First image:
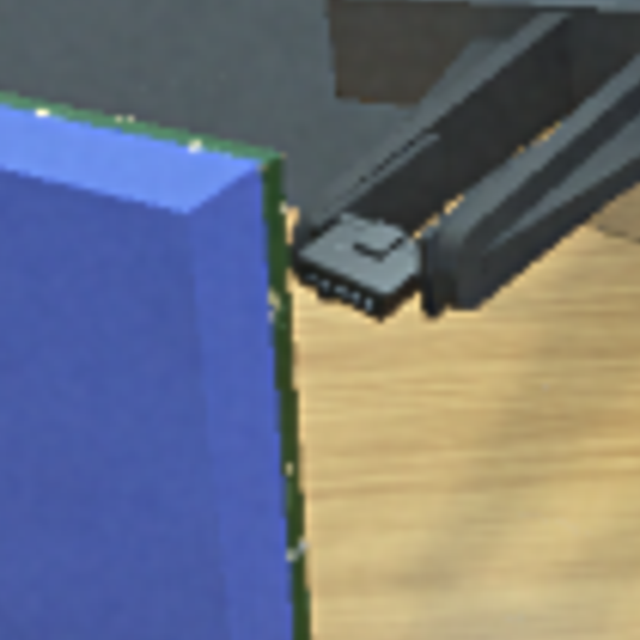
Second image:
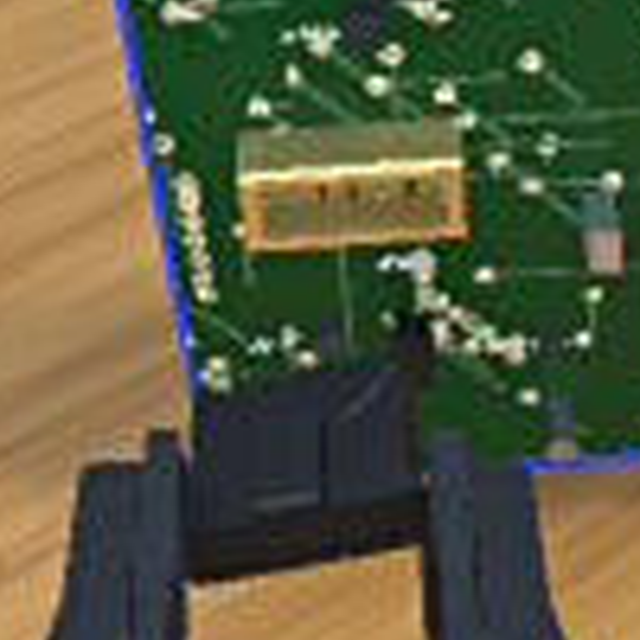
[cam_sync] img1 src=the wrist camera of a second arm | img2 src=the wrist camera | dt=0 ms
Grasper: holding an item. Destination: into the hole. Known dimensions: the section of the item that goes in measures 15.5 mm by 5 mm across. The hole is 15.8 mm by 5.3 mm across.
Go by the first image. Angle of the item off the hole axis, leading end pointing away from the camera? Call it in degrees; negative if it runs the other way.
0

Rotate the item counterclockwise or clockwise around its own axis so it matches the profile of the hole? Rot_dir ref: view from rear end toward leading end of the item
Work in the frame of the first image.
clockwise

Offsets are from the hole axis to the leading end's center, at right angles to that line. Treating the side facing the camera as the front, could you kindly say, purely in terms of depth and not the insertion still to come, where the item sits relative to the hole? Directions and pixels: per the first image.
In front of it

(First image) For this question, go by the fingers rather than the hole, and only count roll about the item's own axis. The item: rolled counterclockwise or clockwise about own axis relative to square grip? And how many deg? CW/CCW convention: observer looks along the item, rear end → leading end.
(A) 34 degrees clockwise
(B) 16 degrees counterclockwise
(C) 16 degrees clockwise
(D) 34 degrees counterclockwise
B
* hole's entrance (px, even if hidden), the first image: (225, 362)
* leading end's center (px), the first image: (339, 289)
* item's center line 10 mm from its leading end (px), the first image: (375, 260)
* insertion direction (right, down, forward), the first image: [-0.57, 0.59, -0.58]
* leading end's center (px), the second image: (304, 394)
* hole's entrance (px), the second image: (353, 209)
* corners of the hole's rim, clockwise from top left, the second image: (256, 190), (446, 177), (448, 227), (263, 240)
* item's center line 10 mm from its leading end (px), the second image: (304, 494)
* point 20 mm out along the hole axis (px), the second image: (359, 369)
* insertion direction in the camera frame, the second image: [-0.01, -0.76, 0.65]
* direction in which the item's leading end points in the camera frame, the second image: [-0.01, -0.76, 0.65]
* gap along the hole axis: 23.6 mm
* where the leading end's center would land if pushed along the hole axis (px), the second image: (304, 201)
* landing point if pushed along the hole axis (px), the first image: (248, 361)

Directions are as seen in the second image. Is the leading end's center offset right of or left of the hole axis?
left
